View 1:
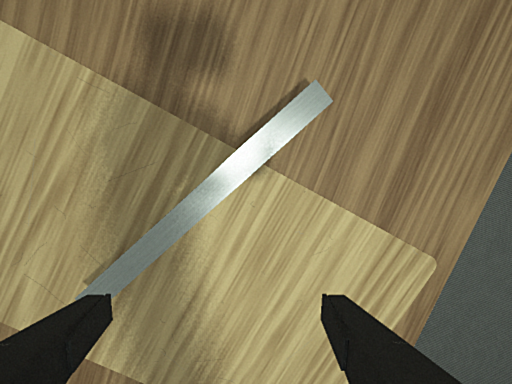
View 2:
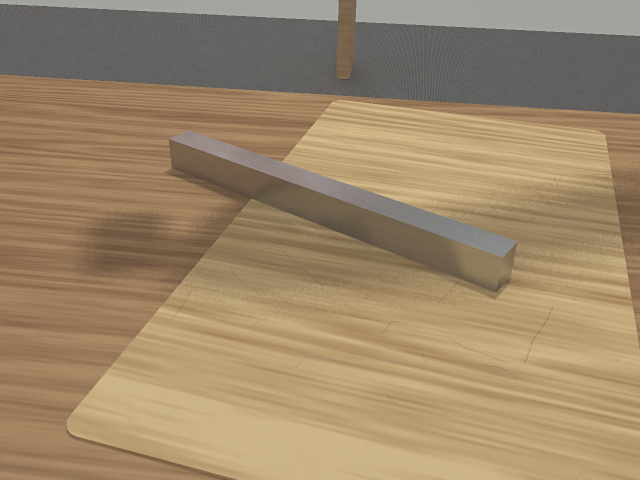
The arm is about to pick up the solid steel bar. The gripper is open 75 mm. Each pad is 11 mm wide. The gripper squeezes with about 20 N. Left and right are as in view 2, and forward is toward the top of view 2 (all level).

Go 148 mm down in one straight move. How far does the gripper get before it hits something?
About 136 mm
